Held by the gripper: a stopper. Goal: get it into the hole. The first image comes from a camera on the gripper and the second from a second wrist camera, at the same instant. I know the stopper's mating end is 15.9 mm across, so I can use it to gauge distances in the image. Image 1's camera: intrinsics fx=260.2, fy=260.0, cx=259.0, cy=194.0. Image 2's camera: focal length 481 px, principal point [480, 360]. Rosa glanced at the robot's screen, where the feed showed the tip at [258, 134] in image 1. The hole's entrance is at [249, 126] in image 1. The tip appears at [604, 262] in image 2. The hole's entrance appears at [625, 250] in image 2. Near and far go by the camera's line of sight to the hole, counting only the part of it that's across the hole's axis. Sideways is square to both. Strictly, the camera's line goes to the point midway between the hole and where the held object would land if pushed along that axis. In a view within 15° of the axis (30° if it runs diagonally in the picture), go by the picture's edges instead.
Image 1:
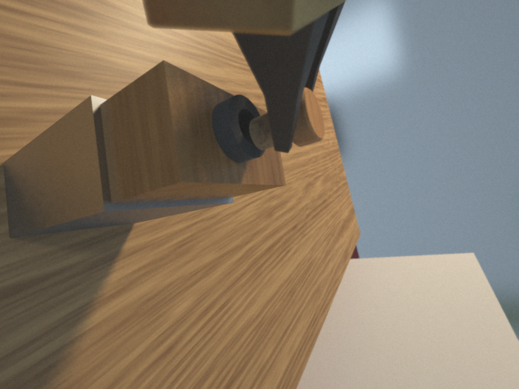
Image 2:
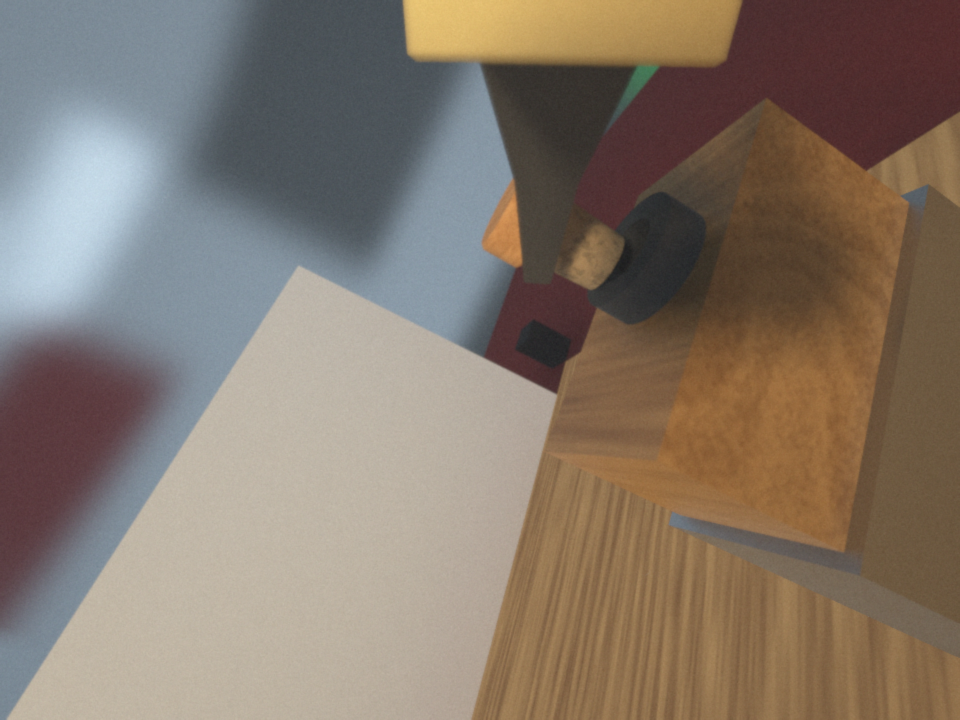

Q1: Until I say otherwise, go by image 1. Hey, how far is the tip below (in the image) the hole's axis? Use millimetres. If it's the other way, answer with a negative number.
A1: 5
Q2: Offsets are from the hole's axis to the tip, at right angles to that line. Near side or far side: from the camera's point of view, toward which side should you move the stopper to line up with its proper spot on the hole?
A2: Near side
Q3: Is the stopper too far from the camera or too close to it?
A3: Too far from the camera, by 2 mm.
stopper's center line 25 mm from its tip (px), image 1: [308, 116]
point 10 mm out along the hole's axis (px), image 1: [267, 119]
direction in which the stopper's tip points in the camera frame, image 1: [-0.83, 0.18, 0.52]
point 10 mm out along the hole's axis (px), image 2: [590, 229]
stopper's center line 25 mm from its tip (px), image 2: [515, 210]
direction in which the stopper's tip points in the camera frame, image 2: [0.88, 0.44, 0.21]
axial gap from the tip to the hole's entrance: 2 mm
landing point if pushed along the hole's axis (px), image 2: [611, 267]
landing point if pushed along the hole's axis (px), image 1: [254, 136]
